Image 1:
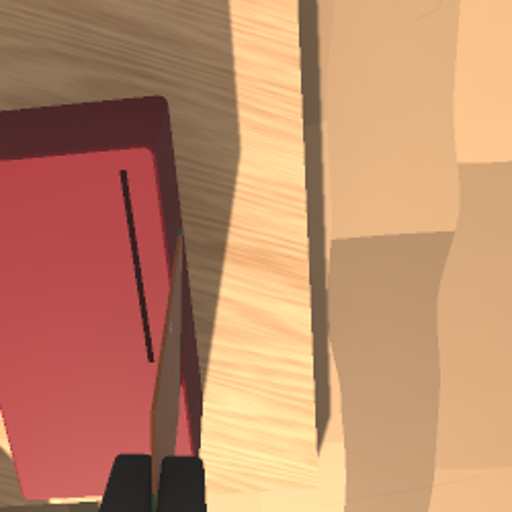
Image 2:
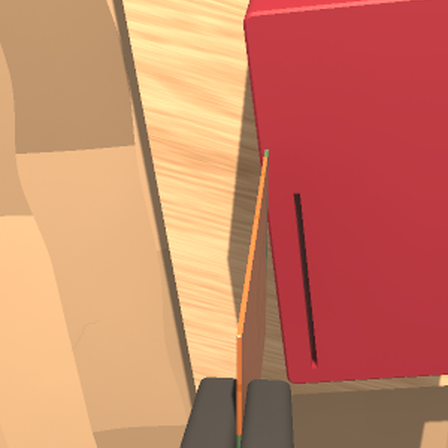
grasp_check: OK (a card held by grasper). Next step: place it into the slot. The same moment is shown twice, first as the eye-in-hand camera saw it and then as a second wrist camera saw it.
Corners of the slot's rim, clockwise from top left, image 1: [119, 173], [126, 172], [154, 360], [148, 360]
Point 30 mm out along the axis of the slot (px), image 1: [126, 324]
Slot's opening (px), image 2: [306, 285]
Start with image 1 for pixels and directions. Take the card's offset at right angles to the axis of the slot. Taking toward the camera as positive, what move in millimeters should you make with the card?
11.3 mm
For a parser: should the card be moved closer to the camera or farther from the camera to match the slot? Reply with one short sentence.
It should be moved closer to the camera.
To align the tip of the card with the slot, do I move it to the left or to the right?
Left
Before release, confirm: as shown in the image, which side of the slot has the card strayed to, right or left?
Right
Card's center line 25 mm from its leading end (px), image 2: [259, 293]
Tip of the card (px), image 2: [265, 245]
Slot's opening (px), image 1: [138, 271]
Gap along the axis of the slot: 2.9 mm
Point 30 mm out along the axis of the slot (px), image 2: [303, 345]
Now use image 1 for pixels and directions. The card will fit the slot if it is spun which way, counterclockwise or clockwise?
counterclockwise
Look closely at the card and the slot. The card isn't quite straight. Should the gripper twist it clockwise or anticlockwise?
anticlockwise
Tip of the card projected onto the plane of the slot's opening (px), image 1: [179, 318]
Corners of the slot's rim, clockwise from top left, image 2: [293, 195], [300, 195], [317, 365], [311, 366]
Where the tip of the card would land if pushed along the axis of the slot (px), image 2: [266, 240]
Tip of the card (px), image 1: [179, 323]
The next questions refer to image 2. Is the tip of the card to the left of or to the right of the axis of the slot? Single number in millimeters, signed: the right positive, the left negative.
-11.8
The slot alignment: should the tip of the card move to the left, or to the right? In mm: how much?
11.8 mm right
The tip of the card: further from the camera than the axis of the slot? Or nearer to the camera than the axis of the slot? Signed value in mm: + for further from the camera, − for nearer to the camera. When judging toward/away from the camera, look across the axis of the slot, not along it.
-12.7
